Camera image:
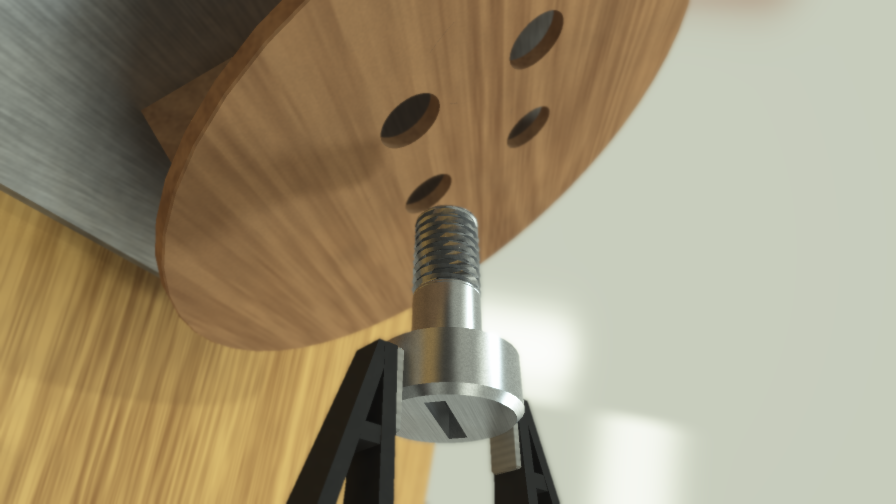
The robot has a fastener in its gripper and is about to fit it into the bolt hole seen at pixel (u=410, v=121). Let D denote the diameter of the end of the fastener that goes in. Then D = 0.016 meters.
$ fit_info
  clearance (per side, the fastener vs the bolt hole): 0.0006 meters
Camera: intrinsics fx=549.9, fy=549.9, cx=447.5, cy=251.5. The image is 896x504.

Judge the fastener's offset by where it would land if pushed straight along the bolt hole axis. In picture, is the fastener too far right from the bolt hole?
No

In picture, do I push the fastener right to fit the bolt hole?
Yes

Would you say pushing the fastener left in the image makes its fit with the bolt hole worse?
Yes

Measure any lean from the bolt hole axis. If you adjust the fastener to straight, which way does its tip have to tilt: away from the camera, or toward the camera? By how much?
Toward the camera, 25 degrees

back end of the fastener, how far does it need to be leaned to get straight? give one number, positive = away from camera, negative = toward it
+25°

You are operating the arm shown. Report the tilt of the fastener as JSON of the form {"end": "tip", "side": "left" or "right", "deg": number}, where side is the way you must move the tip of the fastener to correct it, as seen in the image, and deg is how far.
{"end": "tip", "side": "left", "deg": 28}

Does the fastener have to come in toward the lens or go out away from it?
in

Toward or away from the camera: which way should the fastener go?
Toward the camera
